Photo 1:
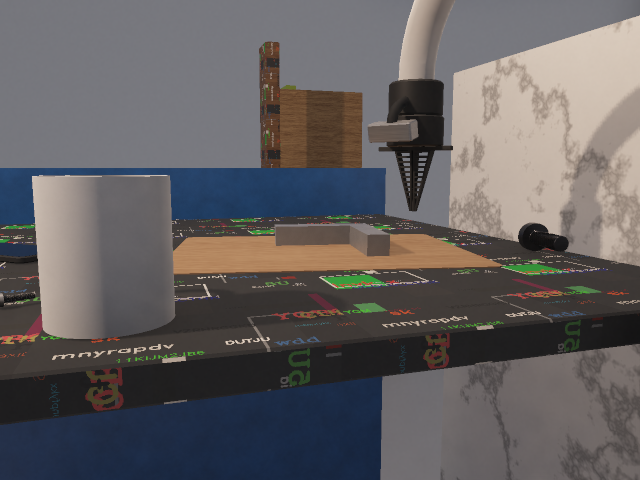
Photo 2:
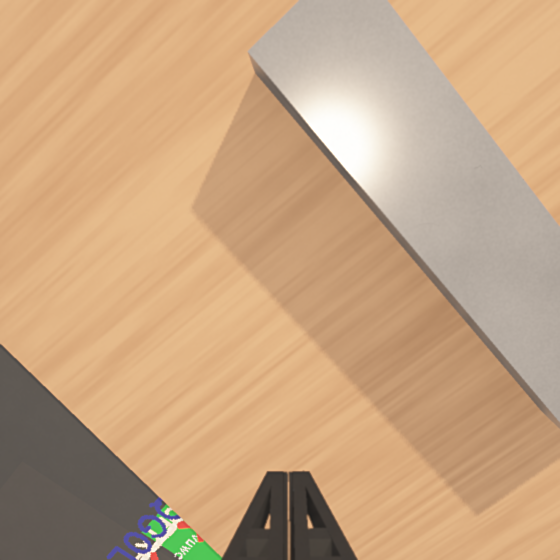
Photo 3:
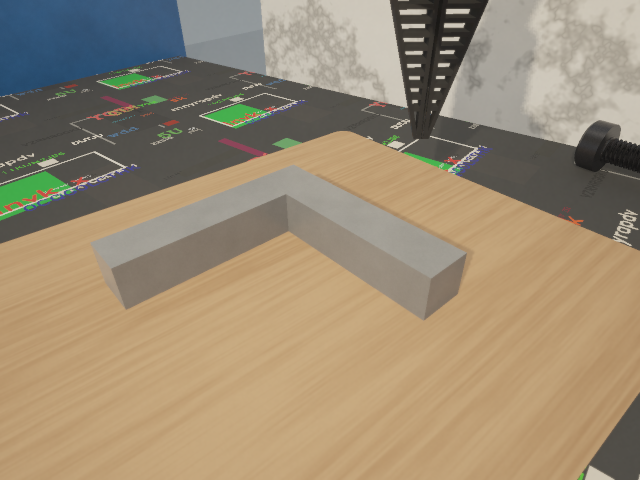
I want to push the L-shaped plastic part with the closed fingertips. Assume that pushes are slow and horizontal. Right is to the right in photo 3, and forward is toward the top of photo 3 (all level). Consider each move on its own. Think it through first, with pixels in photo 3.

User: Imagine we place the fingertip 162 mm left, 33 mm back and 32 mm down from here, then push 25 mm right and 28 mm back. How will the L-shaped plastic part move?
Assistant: Center of mass: (283, 232)
Path: (165, 210) to (195, 235)
Looking along the push, its line passes 43 mm right of the center of mass.
Pushing on the right turns it counterclockwise.
Answer: It slides, and turns counterclockwise by about 10° (seen from above).

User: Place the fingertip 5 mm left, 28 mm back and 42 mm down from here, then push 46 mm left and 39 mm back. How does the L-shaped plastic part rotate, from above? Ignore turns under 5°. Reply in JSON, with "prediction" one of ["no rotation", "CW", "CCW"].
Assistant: Center of mass: (283, 232)
Path: (413, 216) to (345, 252)
Looking along the push, its line passes 34 mm left of the center of mass.
Pushing on the left turns it clockwise.
Answer: {"prediction": "CW"}
